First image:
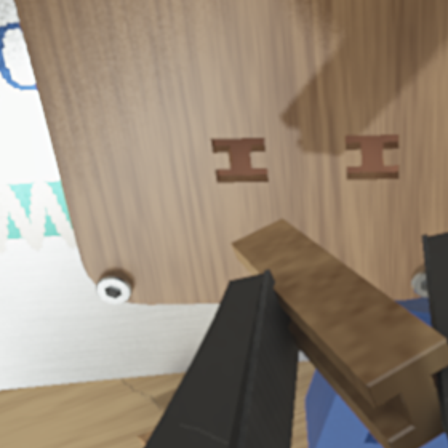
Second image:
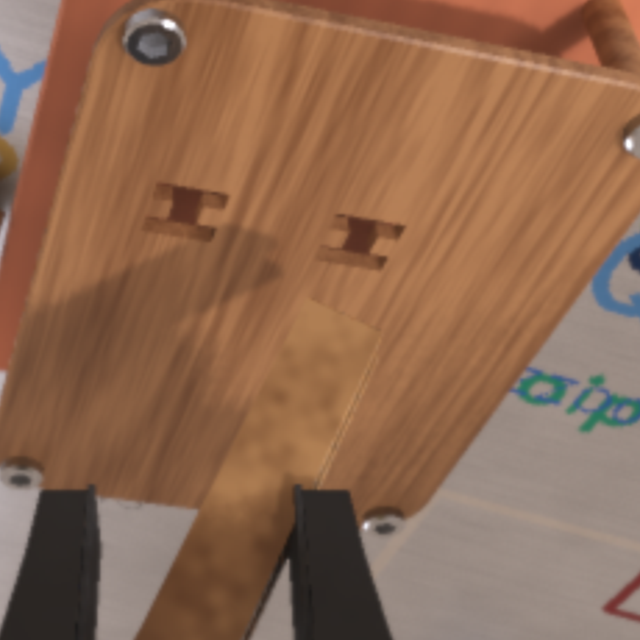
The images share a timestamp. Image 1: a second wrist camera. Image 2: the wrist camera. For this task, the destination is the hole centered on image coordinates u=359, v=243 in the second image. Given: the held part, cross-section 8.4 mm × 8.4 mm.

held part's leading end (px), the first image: [266, 255]
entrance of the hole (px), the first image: [240, 160]
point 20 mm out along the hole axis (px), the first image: [221, 238]
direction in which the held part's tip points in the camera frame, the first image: [-0.38, -0.10, 0.92]
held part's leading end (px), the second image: [343, 328]
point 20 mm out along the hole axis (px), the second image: [379, 388]
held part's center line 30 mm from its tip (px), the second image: [210, 606]
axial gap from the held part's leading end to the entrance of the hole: 17.2 mm
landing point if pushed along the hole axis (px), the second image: [329, 205]
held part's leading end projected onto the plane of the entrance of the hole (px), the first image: [276, 187]

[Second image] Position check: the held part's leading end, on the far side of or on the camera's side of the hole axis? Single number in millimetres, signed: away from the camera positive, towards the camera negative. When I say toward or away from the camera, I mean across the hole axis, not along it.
-7.2

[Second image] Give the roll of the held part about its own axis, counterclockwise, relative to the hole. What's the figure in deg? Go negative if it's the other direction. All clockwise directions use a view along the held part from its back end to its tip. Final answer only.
14

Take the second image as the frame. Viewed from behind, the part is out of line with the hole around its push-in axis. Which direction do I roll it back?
Clockwise

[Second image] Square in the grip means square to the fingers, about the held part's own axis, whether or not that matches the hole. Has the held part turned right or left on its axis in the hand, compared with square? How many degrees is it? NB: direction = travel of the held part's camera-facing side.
left, 4°

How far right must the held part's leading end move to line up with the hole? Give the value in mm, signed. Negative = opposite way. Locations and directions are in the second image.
2.9

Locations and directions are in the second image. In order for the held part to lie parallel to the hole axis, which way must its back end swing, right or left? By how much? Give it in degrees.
right, 30°

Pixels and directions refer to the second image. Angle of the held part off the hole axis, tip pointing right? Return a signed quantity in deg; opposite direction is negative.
30

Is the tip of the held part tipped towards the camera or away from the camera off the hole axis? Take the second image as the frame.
towards

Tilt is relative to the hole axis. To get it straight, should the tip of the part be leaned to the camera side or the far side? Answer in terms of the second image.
Lean it 11° to the far side.

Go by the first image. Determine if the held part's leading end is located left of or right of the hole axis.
right

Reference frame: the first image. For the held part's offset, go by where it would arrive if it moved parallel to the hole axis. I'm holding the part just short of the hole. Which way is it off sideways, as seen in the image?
Right.
